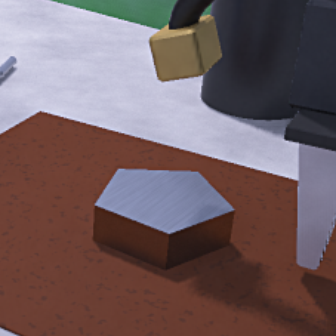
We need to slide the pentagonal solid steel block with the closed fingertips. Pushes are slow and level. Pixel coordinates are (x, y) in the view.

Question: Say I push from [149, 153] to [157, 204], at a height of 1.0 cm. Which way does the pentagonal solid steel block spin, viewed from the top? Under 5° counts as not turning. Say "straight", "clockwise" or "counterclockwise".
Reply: straight
